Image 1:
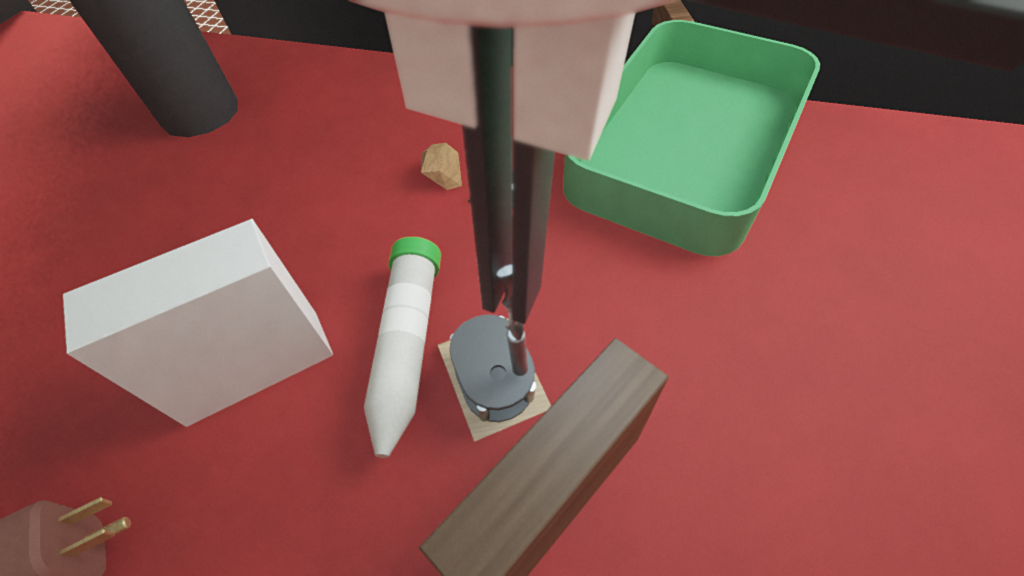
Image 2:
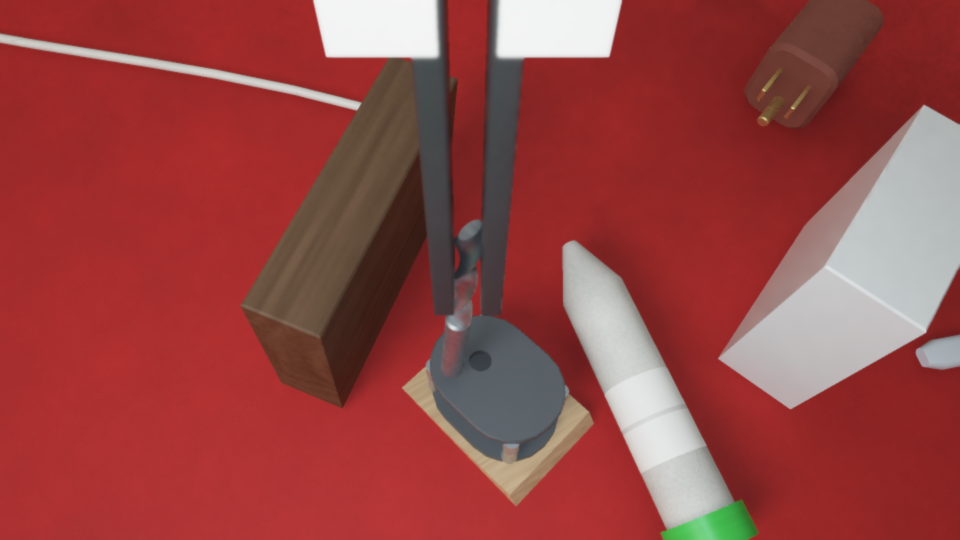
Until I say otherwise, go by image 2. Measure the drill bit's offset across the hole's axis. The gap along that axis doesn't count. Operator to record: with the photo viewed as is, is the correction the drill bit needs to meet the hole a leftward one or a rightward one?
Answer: Rightward
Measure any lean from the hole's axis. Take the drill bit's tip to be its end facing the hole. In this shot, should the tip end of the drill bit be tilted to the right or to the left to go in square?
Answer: It should be tilted to the right.
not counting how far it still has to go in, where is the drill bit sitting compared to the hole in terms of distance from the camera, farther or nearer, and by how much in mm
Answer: nearer, 3.9 mm
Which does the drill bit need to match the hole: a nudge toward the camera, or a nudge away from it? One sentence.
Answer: It needs a nudge away from the camera.
